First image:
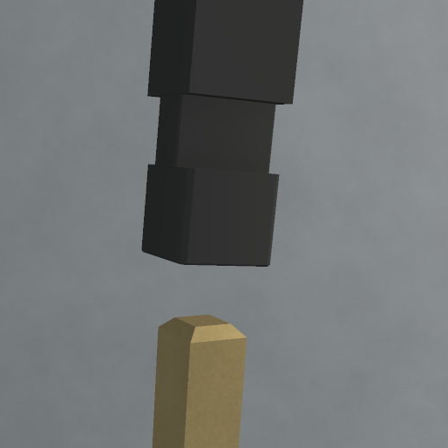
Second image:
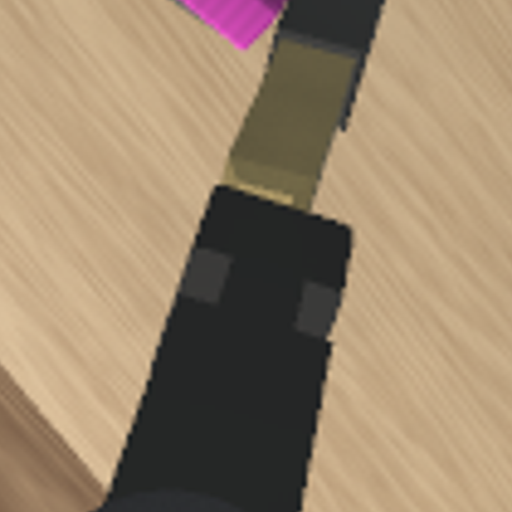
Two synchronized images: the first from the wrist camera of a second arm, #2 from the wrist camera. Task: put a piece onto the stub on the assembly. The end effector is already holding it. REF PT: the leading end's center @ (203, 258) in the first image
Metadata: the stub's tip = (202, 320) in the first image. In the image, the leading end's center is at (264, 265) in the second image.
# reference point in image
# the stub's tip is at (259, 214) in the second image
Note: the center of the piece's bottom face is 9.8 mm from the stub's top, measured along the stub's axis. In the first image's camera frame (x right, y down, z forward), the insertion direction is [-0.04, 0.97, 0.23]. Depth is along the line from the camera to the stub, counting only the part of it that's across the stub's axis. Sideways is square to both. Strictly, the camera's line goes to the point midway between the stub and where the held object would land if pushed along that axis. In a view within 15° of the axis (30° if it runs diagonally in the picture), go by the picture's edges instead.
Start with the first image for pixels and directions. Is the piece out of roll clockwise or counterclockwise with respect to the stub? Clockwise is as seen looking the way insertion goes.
clockwise
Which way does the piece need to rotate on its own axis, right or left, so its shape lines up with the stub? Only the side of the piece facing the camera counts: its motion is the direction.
right
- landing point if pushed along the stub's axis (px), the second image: (277, 228)
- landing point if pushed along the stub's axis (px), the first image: (200, 316)
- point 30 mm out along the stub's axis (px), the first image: (213, 134)
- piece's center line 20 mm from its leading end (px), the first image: (214, 135)
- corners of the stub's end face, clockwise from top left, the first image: (175, 317), (209, 314), (230, 323), (195, 326)
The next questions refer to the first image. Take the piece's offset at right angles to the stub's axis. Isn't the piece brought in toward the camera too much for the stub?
No
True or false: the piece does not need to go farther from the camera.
True
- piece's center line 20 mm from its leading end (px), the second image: (238, 362)
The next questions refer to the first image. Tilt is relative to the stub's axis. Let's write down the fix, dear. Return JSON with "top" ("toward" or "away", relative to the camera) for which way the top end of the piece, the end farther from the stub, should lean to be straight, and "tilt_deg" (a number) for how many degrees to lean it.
{"top": "toward", "tilt_deg": 3}
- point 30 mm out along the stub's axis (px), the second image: (212, 337)
